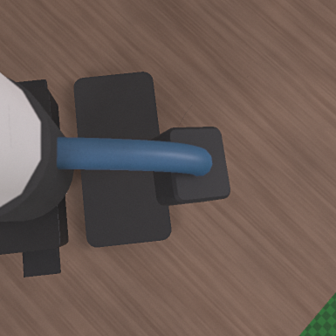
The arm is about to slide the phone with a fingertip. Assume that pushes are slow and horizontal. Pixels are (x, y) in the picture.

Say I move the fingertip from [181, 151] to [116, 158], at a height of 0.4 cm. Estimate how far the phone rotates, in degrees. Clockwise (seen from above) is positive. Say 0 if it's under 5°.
0
